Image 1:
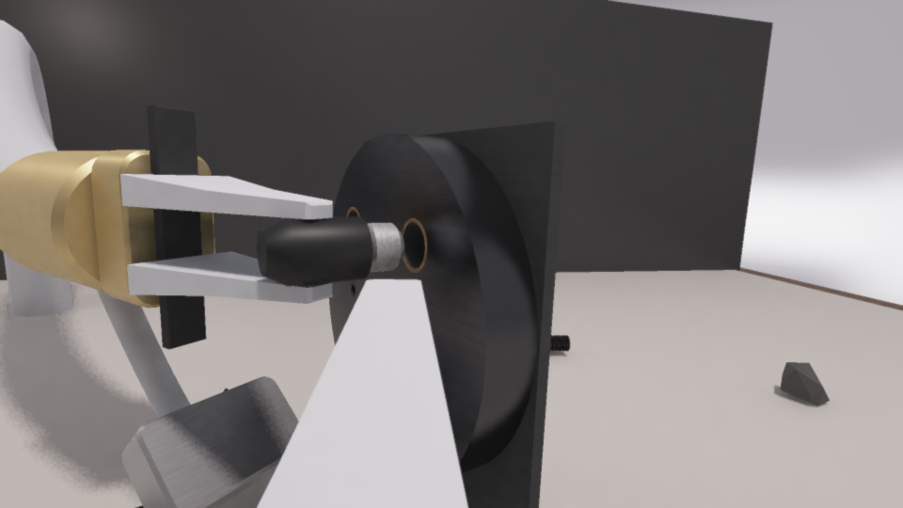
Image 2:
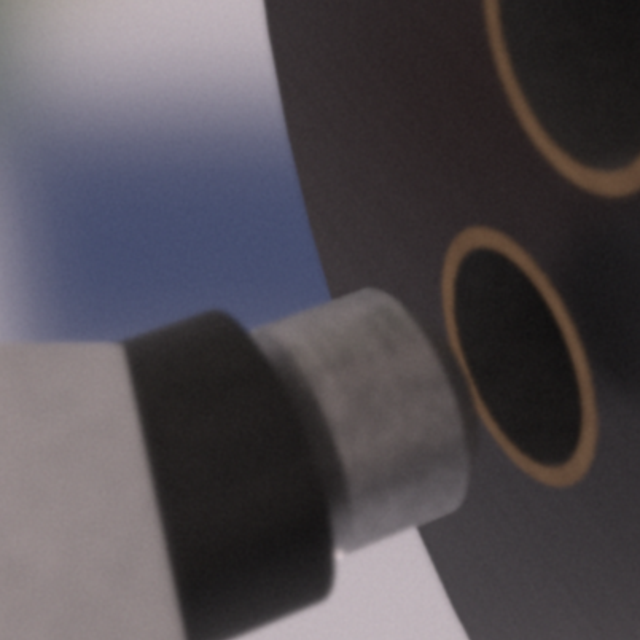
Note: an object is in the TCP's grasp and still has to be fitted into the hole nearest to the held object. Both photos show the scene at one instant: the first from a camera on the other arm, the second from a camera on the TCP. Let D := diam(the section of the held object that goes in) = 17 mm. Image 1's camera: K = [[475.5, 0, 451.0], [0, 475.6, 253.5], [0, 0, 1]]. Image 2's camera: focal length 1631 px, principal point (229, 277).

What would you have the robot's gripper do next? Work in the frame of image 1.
It's lined up and straight, so push it straight in.
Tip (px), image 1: (396, 246)
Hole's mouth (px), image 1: (413, 245)
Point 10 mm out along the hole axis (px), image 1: (388, 246)
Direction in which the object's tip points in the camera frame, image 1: [0.84, -0.06, 0.54]
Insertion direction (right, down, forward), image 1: [0.84, -0.06, 0.54]
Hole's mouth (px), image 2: (514, 357)
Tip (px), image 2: (435, 388)
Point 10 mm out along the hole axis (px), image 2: (396, 402)
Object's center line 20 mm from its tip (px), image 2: (183, 486)
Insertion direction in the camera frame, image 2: [0.90, -0.31, 0.30]
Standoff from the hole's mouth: 7 mm
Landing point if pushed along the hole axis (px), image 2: (514, 358)
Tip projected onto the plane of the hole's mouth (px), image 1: (413, 245)
